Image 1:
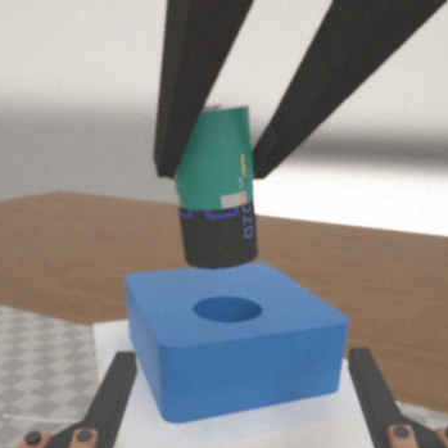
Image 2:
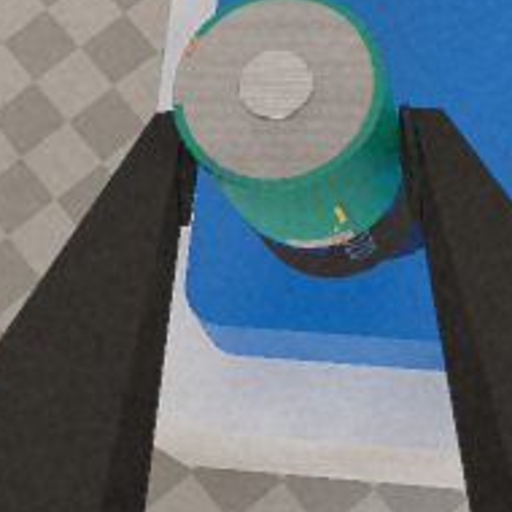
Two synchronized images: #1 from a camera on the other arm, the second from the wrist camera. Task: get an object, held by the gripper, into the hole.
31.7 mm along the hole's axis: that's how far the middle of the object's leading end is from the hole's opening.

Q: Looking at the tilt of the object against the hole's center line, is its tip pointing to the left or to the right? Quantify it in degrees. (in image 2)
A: 7° right

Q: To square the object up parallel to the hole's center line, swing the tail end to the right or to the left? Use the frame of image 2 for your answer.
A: right

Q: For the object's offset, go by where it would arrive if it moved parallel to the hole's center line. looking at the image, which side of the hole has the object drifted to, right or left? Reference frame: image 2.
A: left

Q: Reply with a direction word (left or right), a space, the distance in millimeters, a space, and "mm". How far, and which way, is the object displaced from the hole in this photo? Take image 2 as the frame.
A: left 9 mm

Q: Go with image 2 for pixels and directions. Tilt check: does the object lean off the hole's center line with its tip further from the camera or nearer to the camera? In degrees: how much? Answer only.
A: 1° further

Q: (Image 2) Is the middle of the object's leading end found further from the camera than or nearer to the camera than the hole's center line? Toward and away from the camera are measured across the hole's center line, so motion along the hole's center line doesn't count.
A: nearer

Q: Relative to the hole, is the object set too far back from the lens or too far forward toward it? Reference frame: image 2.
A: Too far forward toward the lens, 13 mm.
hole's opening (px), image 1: (227, 308)
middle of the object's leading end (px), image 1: (221, 256)
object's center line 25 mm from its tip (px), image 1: (216, 200)
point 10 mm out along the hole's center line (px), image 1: (228, 290)
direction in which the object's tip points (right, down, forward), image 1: [0.08, 0.88, 0.46]
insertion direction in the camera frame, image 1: [-0.03, 0.91, 0.40]
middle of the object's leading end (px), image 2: (333, 198)
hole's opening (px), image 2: (377, 185)
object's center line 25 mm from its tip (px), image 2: (313, 159)
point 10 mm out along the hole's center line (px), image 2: (378, 171)
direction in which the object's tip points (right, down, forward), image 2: [0.20, 0.30, 0.93]
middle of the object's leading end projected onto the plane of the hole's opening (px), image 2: (336, 239)
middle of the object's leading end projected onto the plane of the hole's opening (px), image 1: (220, 320)

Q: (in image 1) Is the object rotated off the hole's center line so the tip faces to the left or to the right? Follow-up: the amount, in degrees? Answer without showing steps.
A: 6° right

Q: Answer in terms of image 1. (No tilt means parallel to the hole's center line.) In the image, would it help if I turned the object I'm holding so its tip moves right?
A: No

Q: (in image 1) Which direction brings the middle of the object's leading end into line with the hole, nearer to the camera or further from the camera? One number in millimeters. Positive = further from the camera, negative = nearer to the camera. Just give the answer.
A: 16
